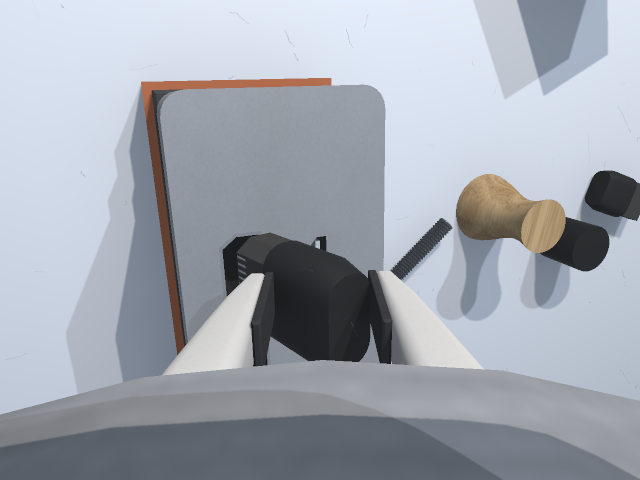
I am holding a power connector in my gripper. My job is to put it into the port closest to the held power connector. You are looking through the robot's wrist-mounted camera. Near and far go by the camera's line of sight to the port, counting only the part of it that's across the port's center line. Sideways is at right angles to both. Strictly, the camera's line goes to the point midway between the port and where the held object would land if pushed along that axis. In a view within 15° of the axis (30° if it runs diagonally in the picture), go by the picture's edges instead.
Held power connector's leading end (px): [255, 274]
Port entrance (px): [242, 271]
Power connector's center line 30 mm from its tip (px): [337, 315]
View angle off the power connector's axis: 36°
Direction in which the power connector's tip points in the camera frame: [-0.63, -0.21, 0.74]
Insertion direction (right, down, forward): [-0.33, -0.27, 0.90]
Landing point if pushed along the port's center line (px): [242, 253]
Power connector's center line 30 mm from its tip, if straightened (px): [289, 329]

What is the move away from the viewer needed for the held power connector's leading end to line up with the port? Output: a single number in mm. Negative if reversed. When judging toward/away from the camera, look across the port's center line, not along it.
4.7

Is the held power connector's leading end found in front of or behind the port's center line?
In front

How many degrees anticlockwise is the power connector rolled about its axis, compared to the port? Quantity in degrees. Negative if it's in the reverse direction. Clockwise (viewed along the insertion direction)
-1

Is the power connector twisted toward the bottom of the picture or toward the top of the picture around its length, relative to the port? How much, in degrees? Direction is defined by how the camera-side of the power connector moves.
Up, 1°
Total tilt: 20°
